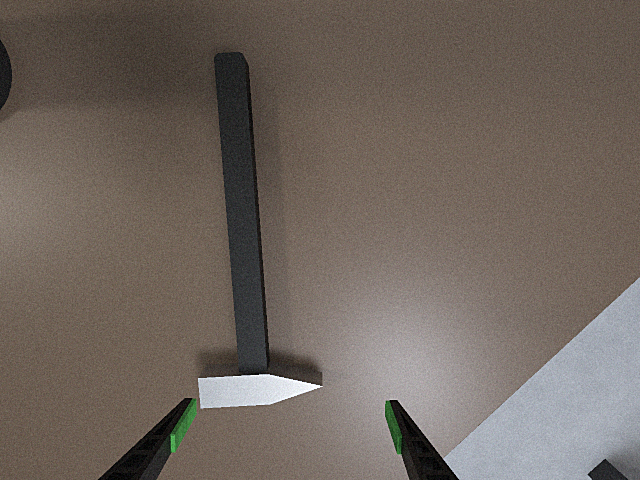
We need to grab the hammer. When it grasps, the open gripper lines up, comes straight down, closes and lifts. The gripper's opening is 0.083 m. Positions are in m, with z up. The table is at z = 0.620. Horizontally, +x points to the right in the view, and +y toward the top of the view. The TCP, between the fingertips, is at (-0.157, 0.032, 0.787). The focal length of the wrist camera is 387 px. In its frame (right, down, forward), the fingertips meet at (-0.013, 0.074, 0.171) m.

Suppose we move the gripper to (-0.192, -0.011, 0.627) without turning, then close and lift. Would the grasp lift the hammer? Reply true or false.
true
